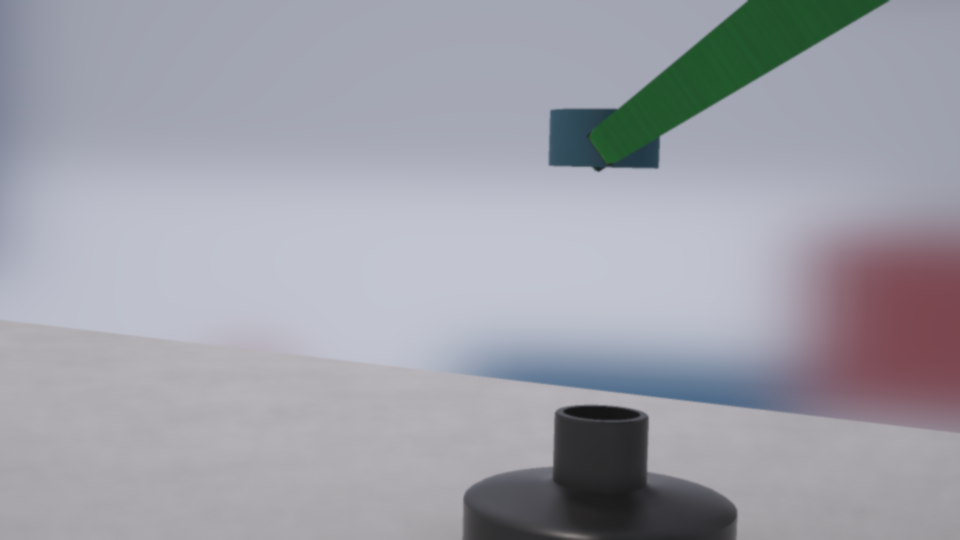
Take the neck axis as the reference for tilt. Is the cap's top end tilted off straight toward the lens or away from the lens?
Toward the lens, 3 degrees.
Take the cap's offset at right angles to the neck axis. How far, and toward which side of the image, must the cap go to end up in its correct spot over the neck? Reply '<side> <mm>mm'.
right 1.6mm
